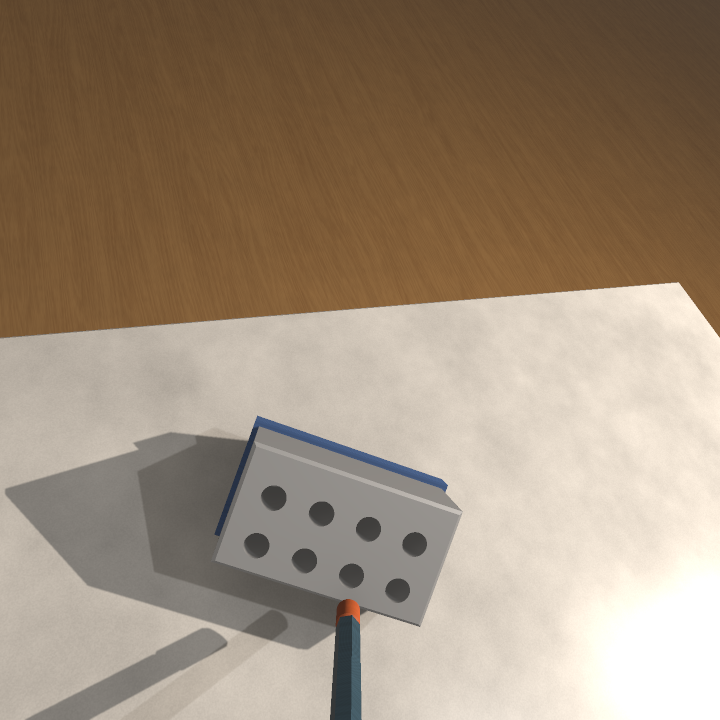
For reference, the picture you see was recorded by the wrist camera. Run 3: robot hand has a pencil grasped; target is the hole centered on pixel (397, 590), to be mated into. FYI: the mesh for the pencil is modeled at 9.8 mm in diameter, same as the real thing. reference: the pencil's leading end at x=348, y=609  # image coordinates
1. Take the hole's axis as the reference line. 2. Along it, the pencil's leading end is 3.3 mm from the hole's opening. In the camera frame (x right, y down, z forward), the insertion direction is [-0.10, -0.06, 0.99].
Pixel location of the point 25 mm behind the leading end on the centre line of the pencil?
x=347, y=639

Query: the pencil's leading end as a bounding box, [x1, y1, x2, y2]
[339, 600, 357, 618]

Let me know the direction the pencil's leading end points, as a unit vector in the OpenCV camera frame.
[0.00, -0.06, 1.00]

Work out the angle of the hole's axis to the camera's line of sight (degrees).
26

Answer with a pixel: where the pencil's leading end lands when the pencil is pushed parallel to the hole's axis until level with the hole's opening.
x=347, y=605

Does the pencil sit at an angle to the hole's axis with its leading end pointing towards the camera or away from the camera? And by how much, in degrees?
2 degrees away

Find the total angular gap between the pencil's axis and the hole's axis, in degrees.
6

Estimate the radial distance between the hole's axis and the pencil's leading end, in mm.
22
